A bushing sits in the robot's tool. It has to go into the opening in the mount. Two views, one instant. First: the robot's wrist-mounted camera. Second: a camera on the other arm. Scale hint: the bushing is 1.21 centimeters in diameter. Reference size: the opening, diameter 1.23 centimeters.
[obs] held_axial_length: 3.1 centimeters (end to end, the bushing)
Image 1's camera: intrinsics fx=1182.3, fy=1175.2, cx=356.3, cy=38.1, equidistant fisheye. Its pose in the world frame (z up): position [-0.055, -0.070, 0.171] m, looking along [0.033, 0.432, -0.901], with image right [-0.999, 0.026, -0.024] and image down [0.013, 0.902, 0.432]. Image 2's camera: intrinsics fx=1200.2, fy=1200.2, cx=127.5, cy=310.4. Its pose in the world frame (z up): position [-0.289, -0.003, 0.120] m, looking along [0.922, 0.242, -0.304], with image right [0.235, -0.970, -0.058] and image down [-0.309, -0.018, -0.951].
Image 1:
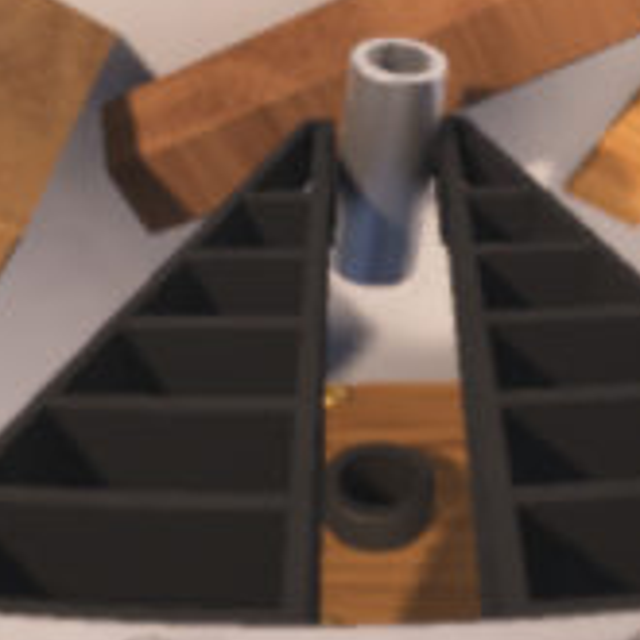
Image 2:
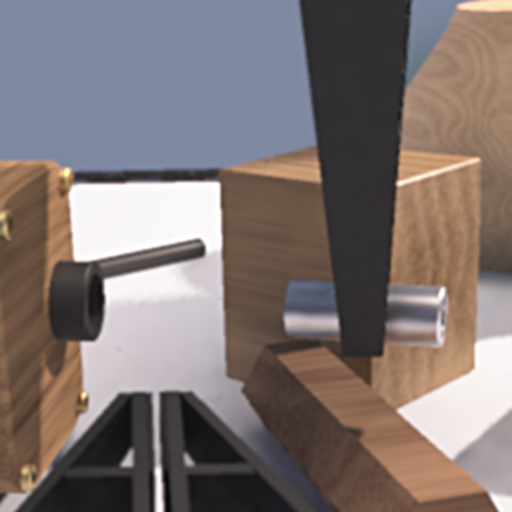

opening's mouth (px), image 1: (377, 478)
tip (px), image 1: (372, 260)
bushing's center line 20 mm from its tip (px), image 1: (389, 133)
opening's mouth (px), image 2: (95, 301)
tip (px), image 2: (291, 308)
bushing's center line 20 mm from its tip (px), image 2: (389, 314)
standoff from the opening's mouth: 42 mm
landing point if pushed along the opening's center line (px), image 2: (95, 305)
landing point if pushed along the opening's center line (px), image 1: (377, 474)

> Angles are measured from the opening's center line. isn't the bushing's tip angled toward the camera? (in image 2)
no

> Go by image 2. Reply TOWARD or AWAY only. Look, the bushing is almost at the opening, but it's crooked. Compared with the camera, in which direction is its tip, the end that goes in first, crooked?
AWAY

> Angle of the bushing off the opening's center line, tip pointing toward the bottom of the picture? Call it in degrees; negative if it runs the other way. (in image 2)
-2

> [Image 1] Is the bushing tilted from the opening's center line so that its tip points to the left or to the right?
left

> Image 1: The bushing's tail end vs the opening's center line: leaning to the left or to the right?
right
